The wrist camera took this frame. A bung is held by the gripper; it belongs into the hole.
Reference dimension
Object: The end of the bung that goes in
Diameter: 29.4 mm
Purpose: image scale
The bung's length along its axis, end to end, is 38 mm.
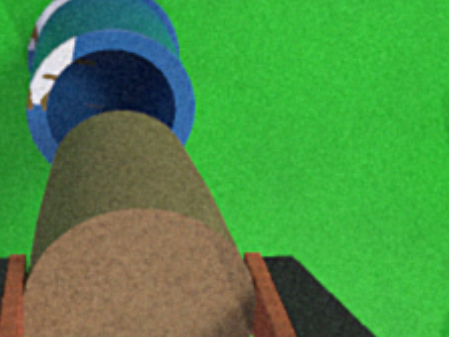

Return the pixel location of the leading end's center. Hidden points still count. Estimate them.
[120, 175]

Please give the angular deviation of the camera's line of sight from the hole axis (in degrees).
23 deg

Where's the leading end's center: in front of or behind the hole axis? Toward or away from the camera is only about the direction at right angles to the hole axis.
in front

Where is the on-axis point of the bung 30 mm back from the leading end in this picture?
[134, 275]

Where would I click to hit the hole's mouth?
[110, 111]

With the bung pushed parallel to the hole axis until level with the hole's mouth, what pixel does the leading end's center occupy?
[110, 106]

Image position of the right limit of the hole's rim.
[175, 102]

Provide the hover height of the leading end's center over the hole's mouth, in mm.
33.1 mm

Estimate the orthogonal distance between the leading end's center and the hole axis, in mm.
1.1 mm
